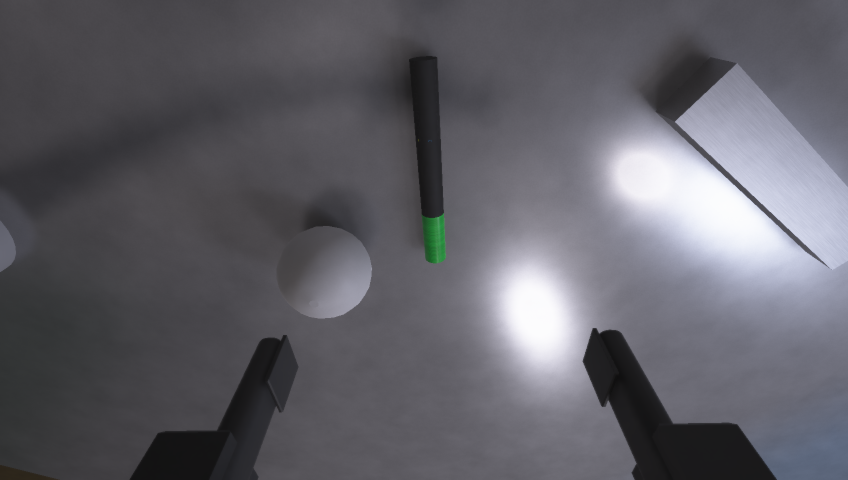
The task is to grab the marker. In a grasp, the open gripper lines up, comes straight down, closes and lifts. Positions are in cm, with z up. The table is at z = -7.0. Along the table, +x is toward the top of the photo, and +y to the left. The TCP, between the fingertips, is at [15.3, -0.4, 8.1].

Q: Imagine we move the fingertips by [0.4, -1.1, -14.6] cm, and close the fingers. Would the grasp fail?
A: No

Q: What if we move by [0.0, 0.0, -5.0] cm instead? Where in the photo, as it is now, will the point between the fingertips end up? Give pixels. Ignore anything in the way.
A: [435, 262]

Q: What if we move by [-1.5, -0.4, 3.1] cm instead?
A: [452, 460]

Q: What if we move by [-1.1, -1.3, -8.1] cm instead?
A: [457, 244]

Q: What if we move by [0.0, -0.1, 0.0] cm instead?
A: [440, 348]
